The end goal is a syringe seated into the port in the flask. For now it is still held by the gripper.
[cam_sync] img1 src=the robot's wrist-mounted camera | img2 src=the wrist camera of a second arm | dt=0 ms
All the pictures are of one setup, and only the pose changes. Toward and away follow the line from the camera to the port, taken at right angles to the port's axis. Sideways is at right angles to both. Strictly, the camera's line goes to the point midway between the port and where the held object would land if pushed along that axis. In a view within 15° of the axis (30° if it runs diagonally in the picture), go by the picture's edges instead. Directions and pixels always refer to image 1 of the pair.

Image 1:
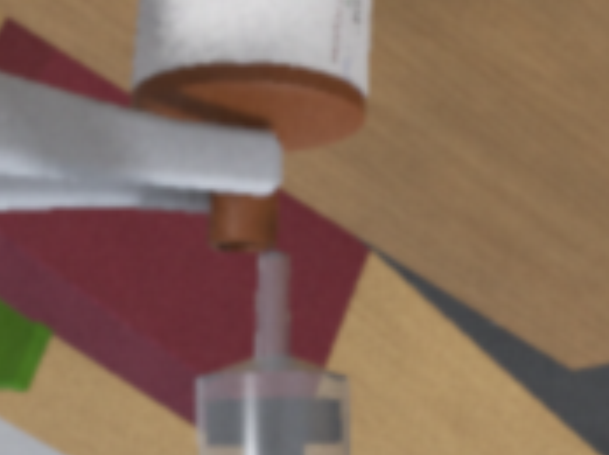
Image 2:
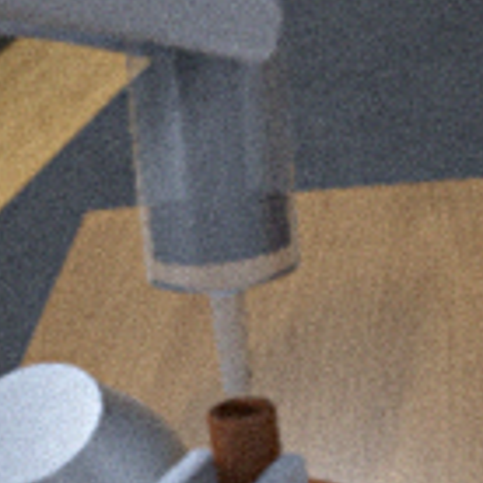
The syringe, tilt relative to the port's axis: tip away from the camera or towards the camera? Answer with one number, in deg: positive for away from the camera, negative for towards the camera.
0
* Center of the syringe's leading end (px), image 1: x=274, y=255
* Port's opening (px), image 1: x=242, y=246
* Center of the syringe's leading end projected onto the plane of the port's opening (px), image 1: x=274, y=247

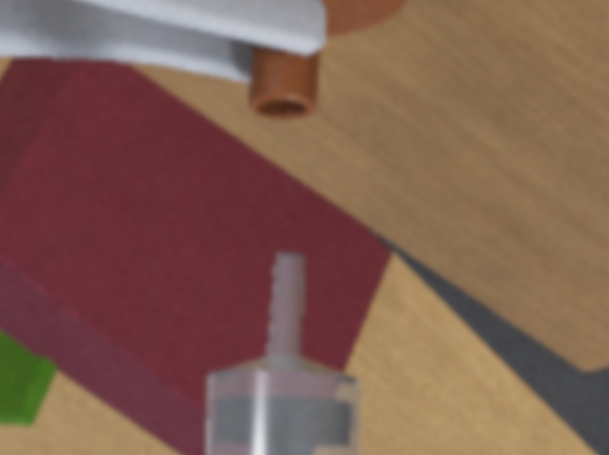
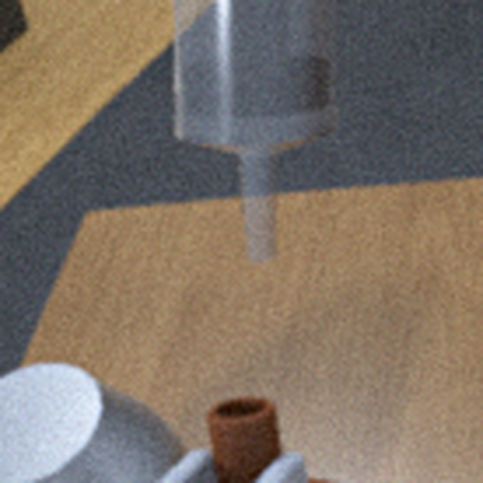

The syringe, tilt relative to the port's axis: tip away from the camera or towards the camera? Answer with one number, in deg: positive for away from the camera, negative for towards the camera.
-2
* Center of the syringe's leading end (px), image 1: x=290, y=255
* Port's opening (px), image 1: x=281, y=109
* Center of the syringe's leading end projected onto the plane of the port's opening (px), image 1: x=297, y=123

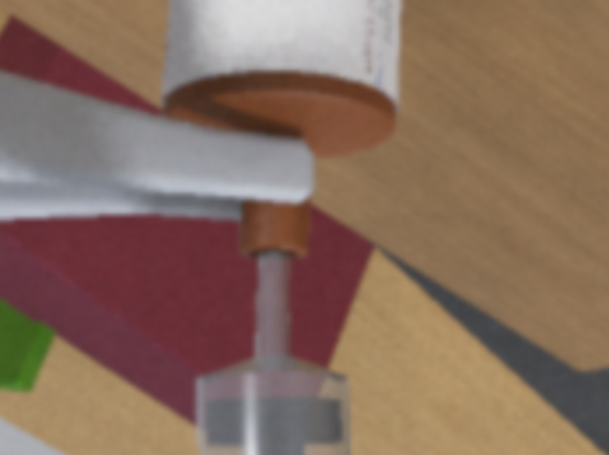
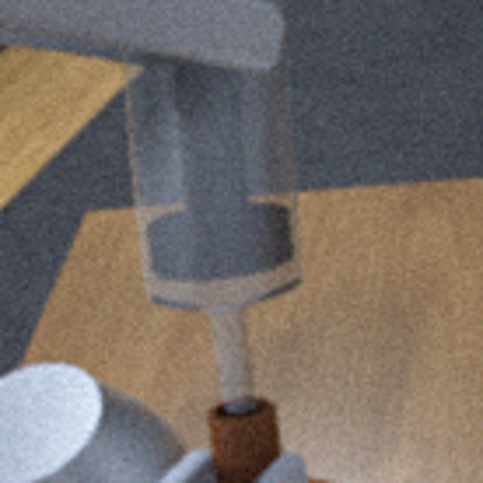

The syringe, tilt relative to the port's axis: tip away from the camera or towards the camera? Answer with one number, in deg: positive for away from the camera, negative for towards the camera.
0
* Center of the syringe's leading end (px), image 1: x=274, y=255
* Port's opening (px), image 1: x=274, y=254
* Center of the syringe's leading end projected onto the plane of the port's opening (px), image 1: x=274, y=254

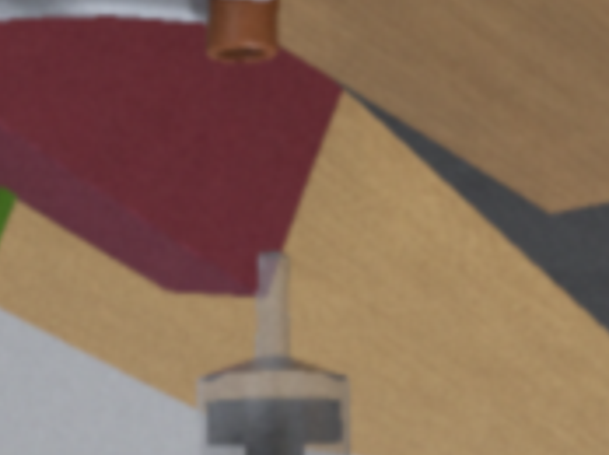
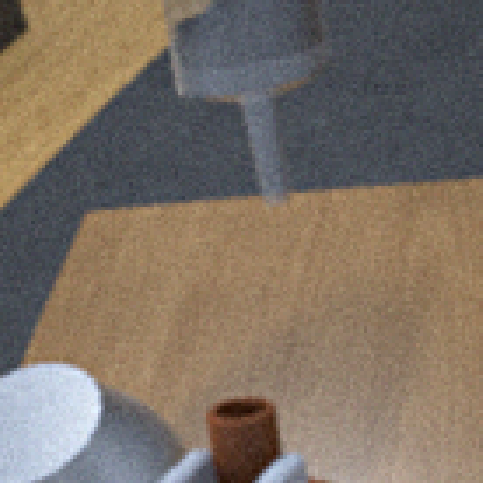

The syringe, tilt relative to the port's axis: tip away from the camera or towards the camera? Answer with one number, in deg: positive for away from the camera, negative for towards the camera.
6
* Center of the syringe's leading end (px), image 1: x=274, y=255
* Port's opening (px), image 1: x=242, y=54
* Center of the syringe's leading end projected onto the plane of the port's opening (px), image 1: x=274, y=69
